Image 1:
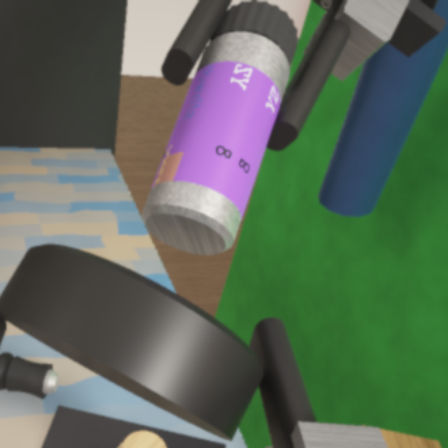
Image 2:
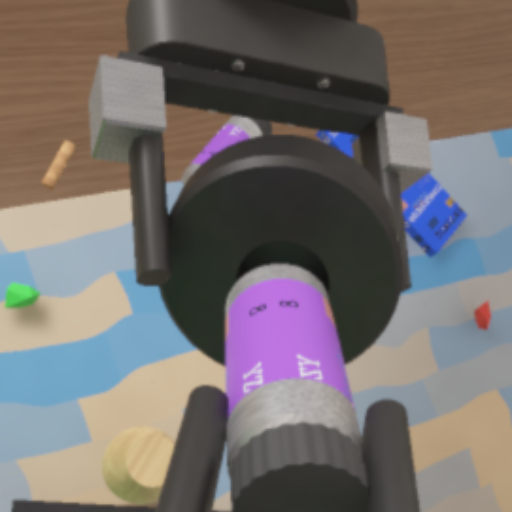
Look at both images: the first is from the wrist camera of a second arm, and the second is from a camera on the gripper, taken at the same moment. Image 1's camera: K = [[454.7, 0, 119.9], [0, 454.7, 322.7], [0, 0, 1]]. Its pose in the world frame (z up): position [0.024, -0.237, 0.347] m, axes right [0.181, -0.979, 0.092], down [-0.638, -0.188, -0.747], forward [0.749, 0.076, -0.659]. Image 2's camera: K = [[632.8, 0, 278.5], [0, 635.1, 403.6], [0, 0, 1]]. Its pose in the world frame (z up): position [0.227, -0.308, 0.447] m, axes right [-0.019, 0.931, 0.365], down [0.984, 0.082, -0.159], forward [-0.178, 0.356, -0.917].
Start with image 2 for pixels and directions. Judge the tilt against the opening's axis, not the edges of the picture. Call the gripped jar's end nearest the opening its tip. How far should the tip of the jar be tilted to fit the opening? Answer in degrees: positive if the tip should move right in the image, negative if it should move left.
+8°
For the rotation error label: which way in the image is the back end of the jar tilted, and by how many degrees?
Right, 8°
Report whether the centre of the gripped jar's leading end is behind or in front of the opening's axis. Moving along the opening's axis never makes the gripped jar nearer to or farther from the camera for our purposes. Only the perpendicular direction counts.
In front
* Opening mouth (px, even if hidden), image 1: (139, 310)
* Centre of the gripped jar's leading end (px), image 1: (184, 235)
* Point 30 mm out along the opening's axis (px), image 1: (179, 237)
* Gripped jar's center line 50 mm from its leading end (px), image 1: (229, 110)
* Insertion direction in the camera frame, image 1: [-0.48, 0.87, -0.16]
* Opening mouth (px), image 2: (282, 285)
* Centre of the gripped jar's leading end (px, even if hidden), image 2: (277, 307)
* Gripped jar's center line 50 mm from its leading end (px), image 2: (290, 414)
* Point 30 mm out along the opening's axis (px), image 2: (276, 330)
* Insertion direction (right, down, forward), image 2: [0.07, -0.63, 0.78]
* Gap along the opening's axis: 28.5 mm
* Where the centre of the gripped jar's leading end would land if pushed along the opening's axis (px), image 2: (283, 265)
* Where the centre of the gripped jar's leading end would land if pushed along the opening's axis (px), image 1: (145, 308)
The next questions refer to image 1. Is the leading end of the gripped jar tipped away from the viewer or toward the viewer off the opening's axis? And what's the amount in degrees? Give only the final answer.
Toward, 1 degree
